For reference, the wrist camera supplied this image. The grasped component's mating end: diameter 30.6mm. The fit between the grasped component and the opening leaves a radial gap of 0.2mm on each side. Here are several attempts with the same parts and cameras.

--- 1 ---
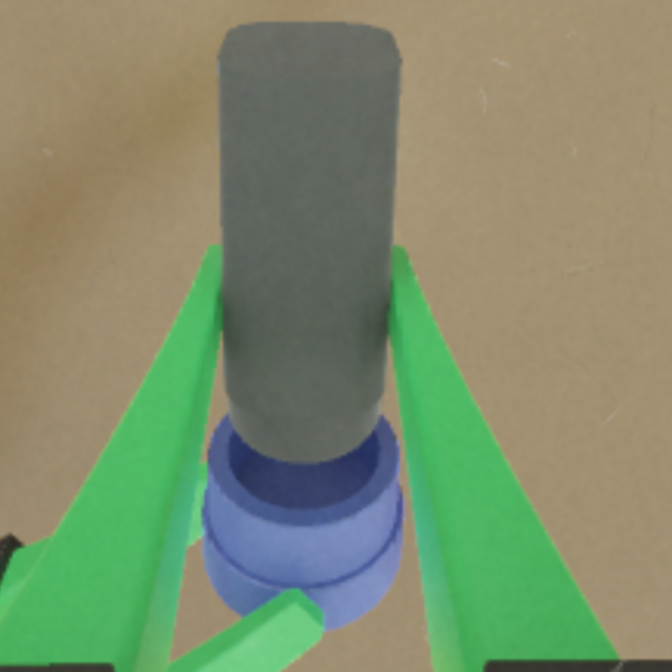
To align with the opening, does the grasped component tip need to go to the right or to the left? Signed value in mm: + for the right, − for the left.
0.0
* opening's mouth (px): (304, 446)

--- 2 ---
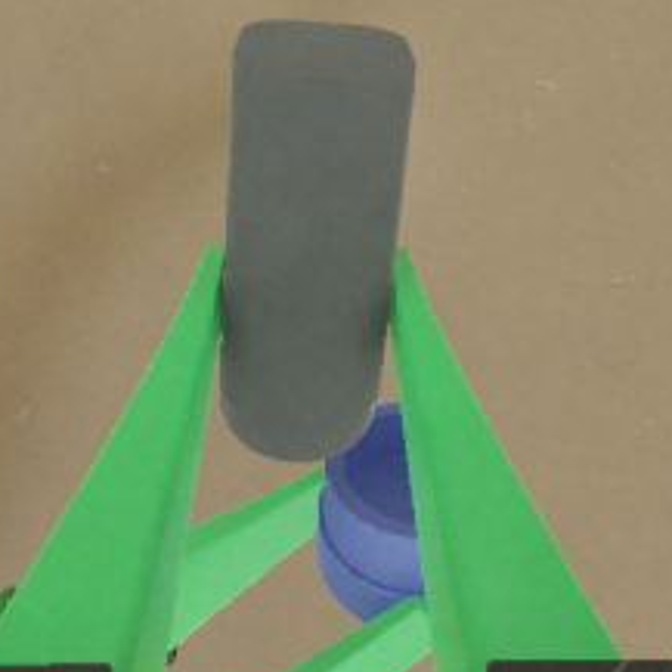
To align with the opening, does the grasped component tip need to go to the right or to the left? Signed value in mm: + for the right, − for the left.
+24.7
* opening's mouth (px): (413, 463)

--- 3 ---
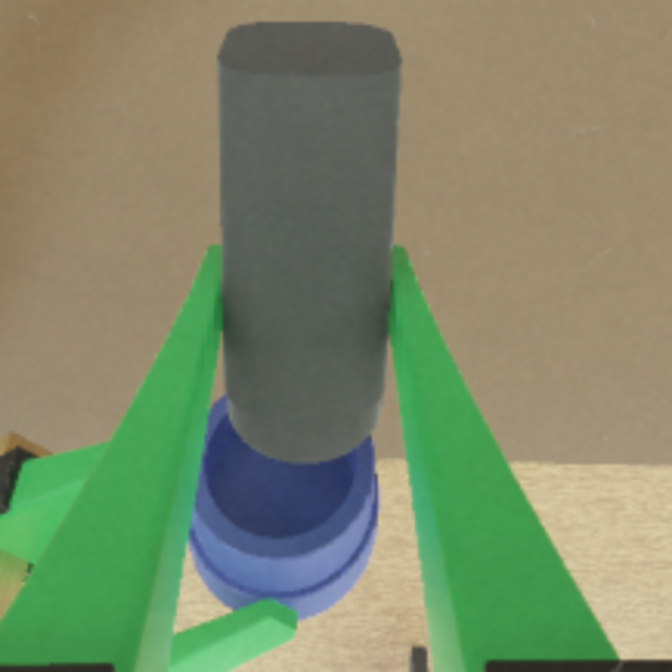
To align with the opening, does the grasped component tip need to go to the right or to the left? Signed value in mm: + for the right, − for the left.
-4.9
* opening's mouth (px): (280, 457)

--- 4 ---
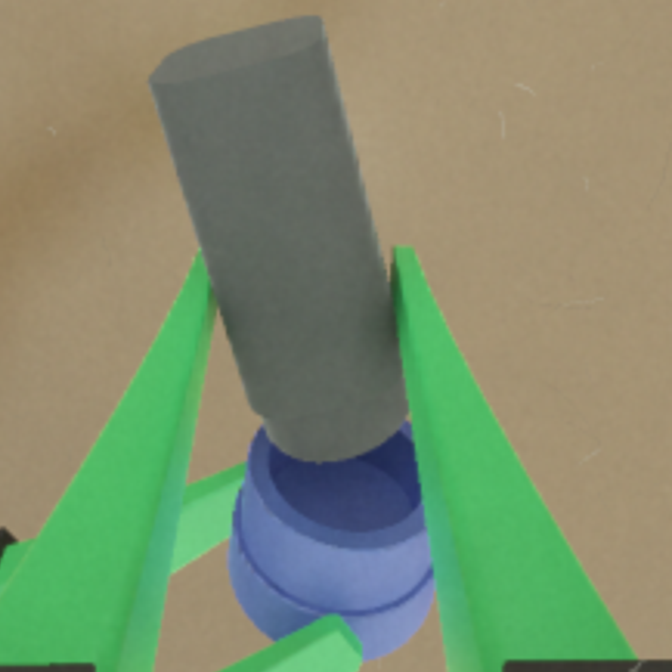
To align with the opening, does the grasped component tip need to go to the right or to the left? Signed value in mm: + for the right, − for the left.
+3.1
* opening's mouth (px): (347, 464)

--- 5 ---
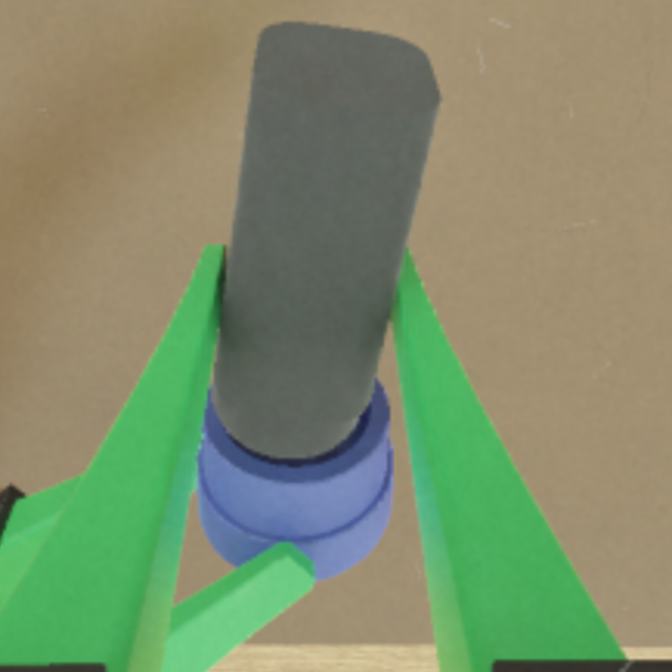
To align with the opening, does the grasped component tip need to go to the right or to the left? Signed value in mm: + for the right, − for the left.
+2.1
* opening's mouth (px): (296, 405)
